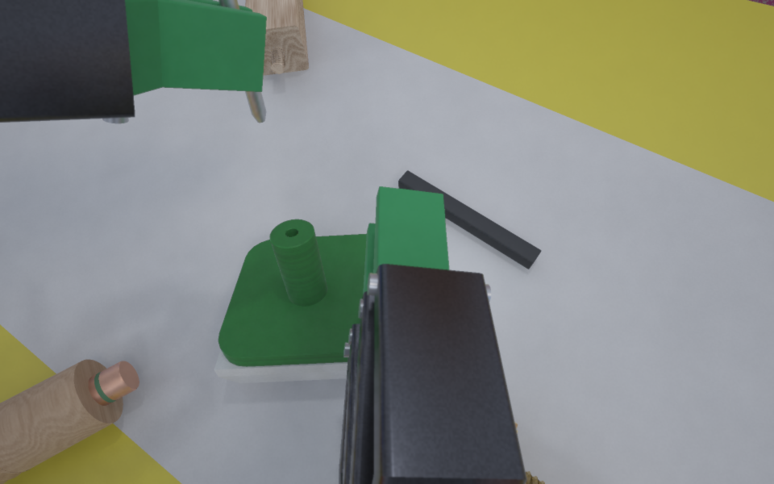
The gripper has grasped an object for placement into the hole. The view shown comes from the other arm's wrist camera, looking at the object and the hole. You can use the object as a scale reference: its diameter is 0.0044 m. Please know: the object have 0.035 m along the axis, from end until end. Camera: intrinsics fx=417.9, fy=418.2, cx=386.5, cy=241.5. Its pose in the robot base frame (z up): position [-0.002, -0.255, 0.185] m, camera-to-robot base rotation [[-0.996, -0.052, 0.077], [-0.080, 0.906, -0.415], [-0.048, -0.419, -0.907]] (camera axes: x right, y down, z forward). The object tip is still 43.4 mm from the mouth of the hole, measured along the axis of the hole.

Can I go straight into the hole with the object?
Yes. It's lined up and straight, so push it straight in.

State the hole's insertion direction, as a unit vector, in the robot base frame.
[-0.05, 0.40, -0.92]

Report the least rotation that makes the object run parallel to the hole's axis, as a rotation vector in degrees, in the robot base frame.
[0, 0, 0]

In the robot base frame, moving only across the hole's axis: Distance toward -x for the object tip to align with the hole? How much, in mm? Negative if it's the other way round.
0.0

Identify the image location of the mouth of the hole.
[291, 232]

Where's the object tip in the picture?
[261, 121]

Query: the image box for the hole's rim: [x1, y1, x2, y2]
[285, 228, 298, 236]

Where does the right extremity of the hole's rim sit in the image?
[298, 230]

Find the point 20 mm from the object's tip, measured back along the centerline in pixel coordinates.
[241, 50]

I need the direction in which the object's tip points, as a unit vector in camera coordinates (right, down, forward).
[0.06, 0.75, 0.66]

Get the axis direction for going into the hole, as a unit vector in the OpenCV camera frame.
[0.06, 0.75, 0.66]

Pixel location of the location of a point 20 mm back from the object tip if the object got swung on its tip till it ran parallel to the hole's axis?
[241, 50]

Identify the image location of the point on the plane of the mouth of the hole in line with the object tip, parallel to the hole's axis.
[291, 232]

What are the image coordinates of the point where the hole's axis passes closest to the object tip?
[261, 121]
